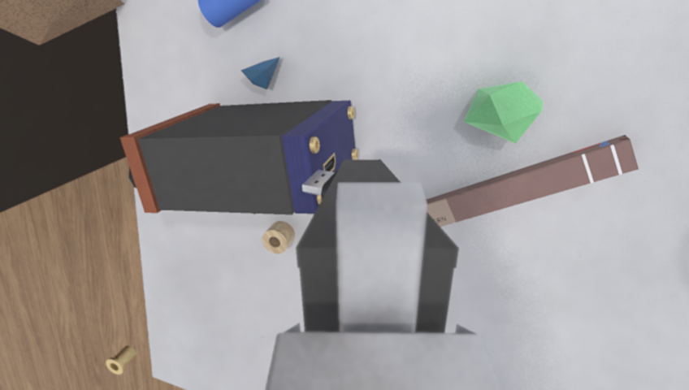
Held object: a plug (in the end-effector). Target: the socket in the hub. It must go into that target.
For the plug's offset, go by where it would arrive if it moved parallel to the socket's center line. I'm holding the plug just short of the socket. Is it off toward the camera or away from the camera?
It's off toward the camera.

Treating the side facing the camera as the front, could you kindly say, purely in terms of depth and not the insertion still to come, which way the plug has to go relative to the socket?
Toward the back

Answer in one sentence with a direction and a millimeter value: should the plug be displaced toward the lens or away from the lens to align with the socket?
It should be displaced 26.2 mm away from the lens.

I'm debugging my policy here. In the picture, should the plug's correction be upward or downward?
Upward

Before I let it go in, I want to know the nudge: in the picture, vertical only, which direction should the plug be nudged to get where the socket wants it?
Up

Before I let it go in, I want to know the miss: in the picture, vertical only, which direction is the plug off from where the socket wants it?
Down

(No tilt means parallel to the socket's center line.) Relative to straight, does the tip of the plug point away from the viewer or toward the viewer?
away

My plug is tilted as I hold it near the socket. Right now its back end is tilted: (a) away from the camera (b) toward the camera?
b

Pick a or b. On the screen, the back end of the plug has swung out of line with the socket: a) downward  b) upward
a
